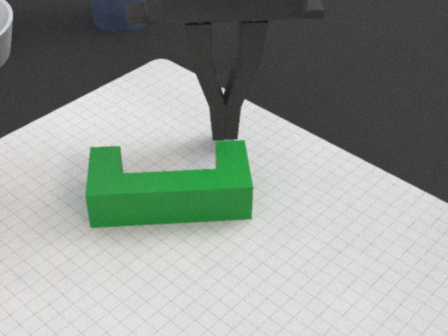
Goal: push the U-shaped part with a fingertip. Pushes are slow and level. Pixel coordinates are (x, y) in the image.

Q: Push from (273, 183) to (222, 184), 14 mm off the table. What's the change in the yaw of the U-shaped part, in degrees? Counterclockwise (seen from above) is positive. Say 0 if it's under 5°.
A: 0
